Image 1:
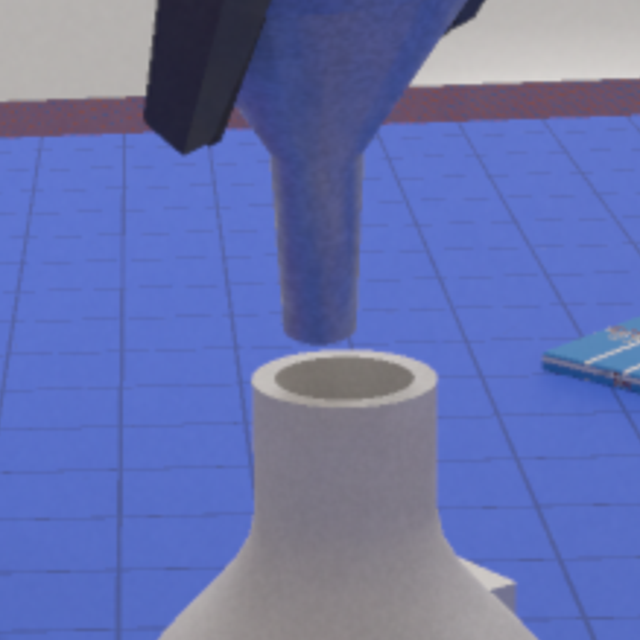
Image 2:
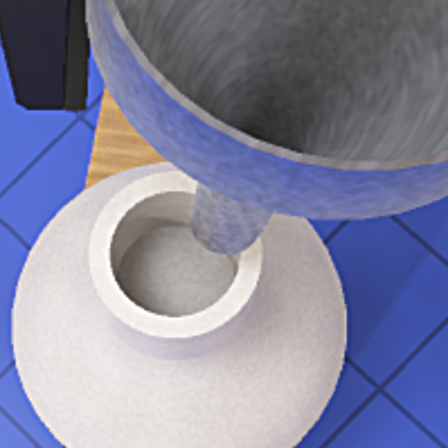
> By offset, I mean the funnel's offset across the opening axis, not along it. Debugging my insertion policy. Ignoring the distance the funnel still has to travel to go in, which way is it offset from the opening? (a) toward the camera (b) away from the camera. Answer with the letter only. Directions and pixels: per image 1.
a
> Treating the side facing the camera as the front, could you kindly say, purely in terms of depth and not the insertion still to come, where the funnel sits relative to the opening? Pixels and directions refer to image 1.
In front of it
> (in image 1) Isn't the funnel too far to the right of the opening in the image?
No
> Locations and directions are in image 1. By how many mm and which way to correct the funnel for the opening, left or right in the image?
3.1 mm right
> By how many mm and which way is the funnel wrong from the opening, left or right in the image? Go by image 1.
3.1 mm left
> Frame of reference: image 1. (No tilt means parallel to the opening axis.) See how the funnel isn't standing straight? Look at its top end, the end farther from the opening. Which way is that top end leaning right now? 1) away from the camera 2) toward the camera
2
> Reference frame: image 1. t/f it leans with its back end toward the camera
true
